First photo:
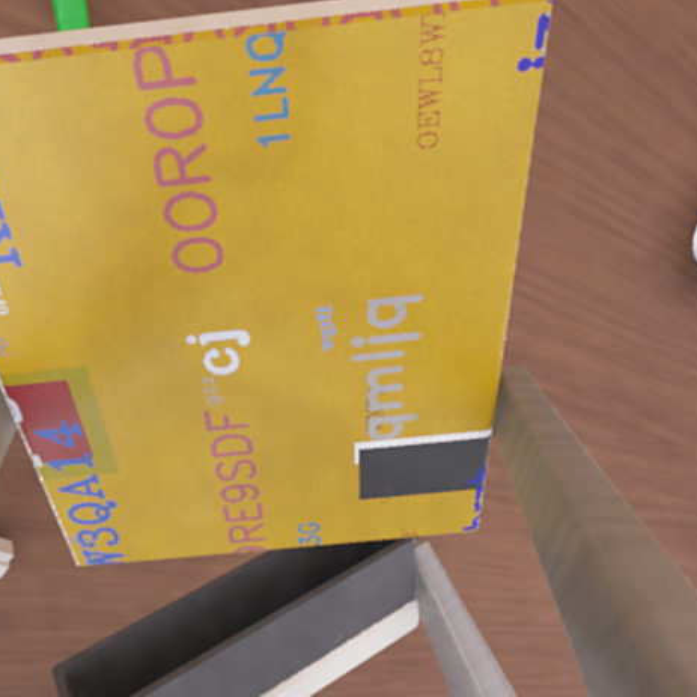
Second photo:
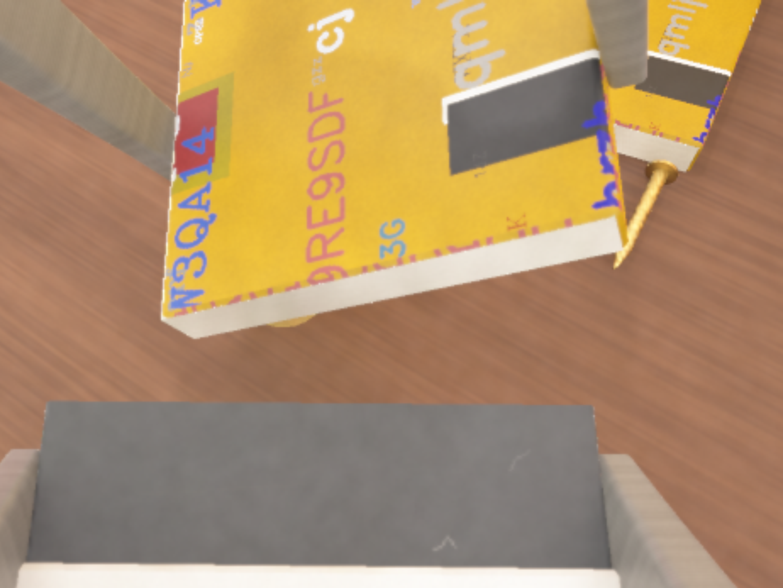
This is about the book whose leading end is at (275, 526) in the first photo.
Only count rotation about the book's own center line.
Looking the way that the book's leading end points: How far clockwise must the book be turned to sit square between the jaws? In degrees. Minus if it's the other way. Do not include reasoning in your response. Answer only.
+2
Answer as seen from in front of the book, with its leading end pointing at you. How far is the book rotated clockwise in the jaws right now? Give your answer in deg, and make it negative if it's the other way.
+2
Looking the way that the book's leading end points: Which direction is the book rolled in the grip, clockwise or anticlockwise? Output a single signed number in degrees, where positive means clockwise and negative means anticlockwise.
-2
